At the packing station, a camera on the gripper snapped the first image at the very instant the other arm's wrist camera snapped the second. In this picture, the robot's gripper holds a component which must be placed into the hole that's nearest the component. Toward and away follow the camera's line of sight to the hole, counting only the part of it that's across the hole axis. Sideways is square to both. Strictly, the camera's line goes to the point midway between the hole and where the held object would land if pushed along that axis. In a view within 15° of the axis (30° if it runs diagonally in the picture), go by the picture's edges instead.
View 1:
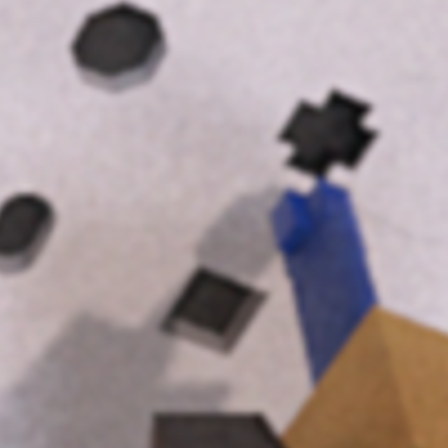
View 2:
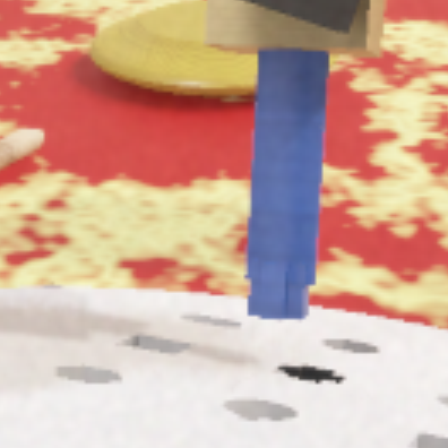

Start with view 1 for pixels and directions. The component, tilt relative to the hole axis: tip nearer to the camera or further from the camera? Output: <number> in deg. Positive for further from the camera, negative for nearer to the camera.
0

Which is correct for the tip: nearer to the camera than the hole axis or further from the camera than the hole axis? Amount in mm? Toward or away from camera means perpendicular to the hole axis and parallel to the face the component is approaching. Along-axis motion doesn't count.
3.5 mm further

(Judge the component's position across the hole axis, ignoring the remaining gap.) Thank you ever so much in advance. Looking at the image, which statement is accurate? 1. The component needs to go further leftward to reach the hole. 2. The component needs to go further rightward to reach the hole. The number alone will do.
2

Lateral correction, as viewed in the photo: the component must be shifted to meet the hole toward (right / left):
Right

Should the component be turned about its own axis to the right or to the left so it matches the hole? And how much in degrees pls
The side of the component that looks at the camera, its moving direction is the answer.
2 deg right

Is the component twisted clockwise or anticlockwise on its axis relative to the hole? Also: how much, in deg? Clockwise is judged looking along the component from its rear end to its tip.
2 deg anticlockwise

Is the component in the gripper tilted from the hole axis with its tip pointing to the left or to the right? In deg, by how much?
6 deg right

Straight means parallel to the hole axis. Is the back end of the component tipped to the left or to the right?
left
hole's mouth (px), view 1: (328, 136)
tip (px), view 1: (312, 212)
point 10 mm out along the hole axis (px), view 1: (349, 175)
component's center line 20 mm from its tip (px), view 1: (338, 315)
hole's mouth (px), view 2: (310, 373)
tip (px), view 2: (277, 316)
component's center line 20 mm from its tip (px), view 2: (286, 179)
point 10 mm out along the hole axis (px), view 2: (319, 306)
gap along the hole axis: 7.4 mm
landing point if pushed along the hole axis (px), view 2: (271, 366)
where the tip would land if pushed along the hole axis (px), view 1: (298, 182)

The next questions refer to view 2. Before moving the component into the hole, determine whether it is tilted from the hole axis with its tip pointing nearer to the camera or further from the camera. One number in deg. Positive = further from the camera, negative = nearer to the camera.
-4

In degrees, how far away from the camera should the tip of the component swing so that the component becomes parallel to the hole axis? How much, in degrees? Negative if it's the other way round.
+4
